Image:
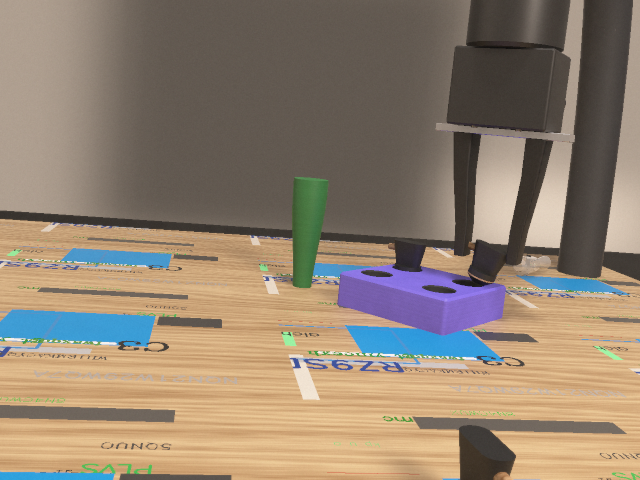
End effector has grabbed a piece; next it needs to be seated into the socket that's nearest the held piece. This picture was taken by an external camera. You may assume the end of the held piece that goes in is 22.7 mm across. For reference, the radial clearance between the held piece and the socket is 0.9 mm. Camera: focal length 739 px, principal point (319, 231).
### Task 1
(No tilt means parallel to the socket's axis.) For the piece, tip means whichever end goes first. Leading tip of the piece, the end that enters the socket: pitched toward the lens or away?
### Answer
Away

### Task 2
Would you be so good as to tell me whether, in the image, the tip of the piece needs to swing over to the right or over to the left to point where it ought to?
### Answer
It needs to swing 15° over to the right.

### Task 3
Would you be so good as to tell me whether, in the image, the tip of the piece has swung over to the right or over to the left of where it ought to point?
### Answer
It has swung 15° over to the left.

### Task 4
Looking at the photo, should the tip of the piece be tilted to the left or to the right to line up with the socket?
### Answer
To the right.

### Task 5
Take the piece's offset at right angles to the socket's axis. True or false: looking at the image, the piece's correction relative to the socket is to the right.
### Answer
False

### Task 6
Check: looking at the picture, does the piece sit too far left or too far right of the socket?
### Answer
Too far right

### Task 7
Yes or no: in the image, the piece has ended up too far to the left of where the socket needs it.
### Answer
No
